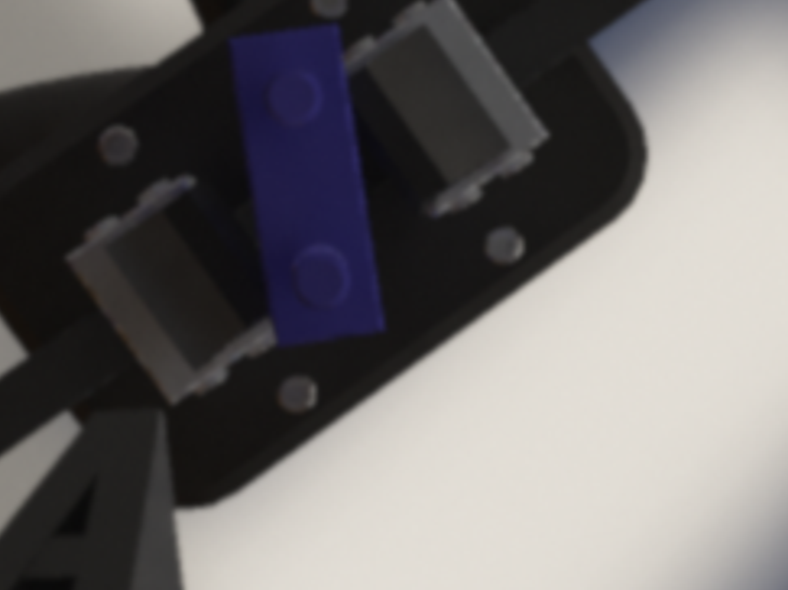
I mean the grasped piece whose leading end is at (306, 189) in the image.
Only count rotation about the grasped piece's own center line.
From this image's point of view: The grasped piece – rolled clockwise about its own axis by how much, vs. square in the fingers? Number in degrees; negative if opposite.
27
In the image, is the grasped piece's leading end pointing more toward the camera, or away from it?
toward
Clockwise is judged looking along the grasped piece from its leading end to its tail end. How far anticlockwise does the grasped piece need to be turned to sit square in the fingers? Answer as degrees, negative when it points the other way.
27
